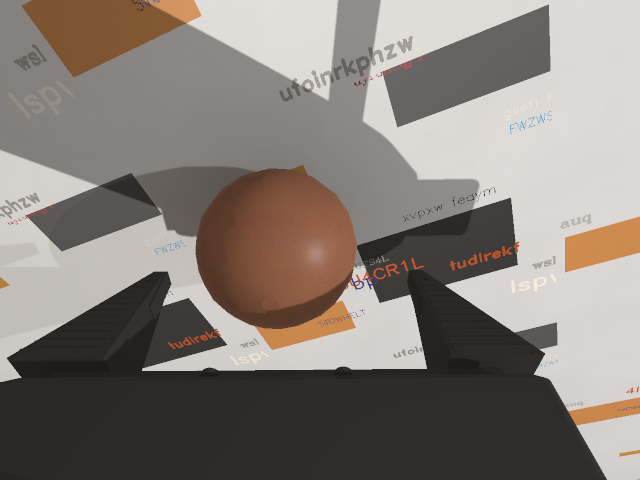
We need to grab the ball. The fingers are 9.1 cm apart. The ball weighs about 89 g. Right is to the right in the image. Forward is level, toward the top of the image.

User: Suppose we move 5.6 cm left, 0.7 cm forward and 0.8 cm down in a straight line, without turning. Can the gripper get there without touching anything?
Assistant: No
